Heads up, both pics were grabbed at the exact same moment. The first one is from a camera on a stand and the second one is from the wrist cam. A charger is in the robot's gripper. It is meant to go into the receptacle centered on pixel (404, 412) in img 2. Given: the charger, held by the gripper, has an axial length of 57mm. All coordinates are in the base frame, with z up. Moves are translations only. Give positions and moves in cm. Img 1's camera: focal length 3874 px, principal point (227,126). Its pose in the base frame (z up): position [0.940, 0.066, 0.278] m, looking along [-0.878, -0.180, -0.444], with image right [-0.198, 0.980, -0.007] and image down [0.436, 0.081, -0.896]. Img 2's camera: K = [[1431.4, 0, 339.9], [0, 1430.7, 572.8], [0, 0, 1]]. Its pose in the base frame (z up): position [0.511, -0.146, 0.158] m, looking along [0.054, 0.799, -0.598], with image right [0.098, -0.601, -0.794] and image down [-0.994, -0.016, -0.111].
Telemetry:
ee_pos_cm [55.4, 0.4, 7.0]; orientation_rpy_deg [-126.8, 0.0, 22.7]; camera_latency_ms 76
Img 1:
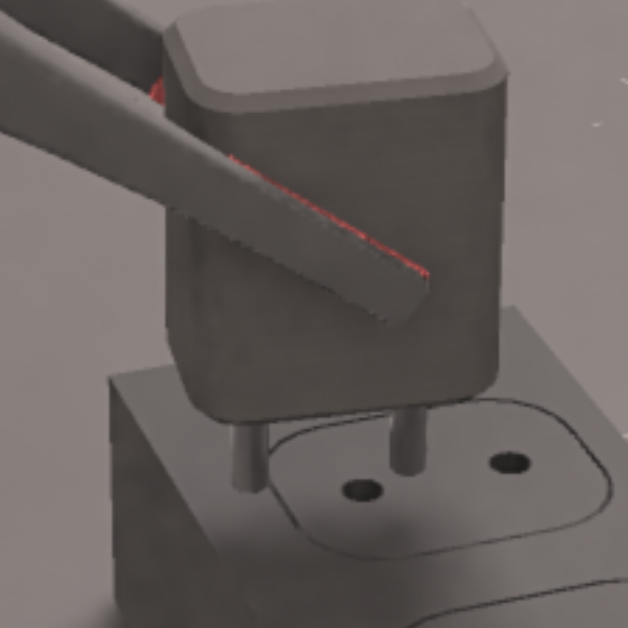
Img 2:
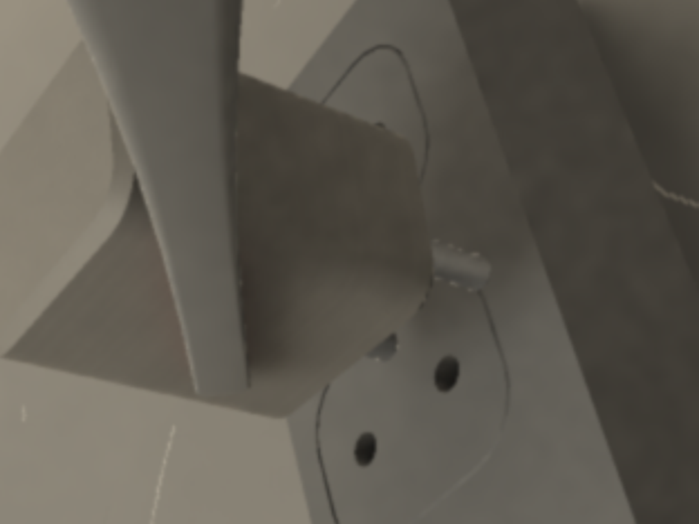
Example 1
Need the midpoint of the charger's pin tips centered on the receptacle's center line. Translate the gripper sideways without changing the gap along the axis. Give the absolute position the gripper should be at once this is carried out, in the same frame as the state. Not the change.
[54.2, 1.5, 7.0]
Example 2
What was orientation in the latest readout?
[-126.8, 0.0, 22.7]
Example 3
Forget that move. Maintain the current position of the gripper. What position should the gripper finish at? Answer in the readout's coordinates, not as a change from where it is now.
[55.4, 0.4, 7.0]
